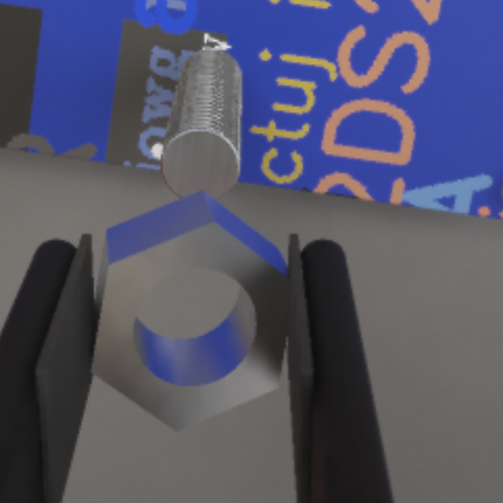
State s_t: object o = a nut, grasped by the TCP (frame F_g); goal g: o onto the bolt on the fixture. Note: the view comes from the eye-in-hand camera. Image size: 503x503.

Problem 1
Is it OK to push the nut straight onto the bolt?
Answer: No. Swing the nut's back end 9 degrees to the left and 6 degrees away from the viewer, pivoting on its leading end. Then guide it straight on.
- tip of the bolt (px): (200, 166)
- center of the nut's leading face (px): (184, 285)
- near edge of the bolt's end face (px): (204, 129)
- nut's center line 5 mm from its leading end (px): (190, 309)
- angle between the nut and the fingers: 12 degrees
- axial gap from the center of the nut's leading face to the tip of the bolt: 28.5 mm
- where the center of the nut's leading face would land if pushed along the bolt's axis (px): (199, 166)
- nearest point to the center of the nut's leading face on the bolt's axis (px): (185, 285)
